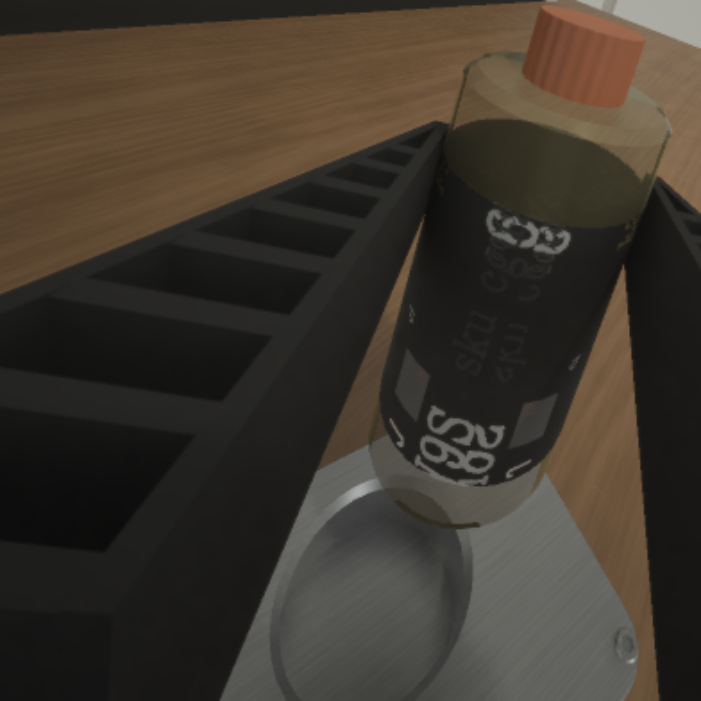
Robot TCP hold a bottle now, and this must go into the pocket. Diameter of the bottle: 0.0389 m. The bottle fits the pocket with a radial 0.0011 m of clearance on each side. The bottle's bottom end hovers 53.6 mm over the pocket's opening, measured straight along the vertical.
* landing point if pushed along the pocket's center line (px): (415, 581)
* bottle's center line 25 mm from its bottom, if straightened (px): (491, 340)
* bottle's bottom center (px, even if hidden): (464, 428)
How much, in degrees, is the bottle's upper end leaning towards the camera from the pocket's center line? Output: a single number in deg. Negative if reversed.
-4
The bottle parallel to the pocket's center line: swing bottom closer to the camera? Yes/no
no
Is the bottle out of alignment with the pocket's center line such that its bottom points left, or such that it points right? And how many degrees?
0°
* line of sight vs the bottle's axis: 39°
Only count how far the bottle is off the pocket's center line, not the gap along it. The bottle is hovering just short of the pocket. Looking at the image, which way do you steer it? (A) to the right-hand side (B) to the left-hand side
B
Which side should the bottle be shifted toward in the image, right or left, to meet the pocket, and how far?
Left, 8.4 mm
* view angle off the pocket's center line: 25°
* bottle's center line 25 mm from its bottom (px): (494, 334)
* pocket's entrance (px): (380, 579)
